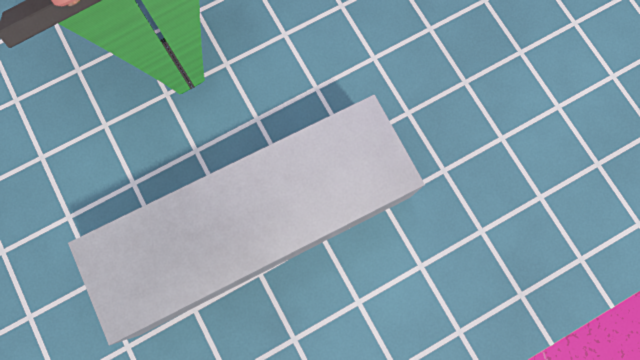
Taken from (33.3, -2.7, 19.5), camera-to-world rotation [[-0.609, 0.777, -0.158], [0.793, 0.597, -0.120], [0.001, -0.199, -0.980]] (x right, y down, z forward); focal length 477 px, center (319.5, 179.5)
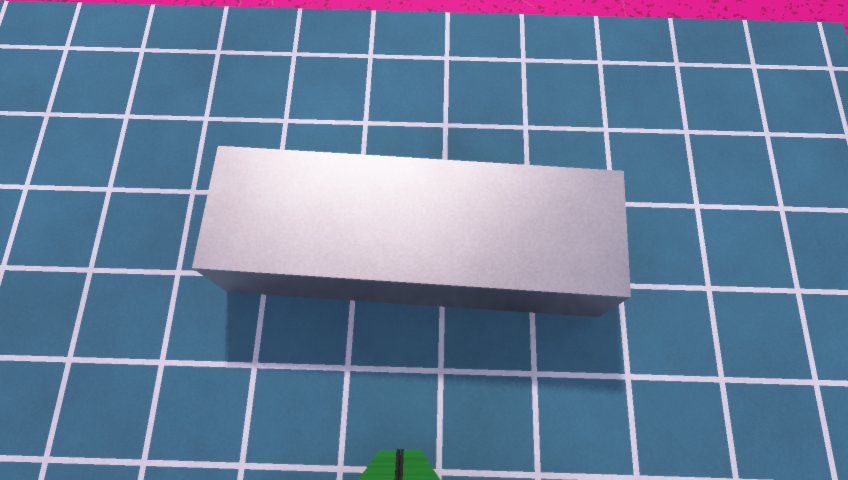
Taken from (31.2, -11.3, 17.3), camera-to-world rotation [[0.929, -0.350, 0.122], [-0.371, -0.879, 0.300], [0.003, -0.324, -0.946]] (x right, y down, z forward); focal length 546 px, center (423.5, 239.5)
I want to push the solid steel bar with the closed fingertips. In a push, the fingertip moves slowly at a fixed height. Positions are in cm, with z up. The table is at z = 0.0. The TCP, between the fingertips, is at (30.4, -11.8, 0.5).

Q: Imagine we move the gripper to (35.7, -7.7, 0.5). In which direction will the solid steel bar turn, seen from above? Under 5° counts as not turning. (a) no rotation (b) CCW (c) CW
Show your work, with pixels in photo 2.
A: The push goes from (400, 456) to (509, 262).
In photo 2, it goes mostly up.
The center of mass is at (415, 234). Projected to the push's height, it's at (415, 244).
The push's line passes right of the center of mass.
Pushing up, right of the center of mass, turns it counterclockwise.
Answer: b
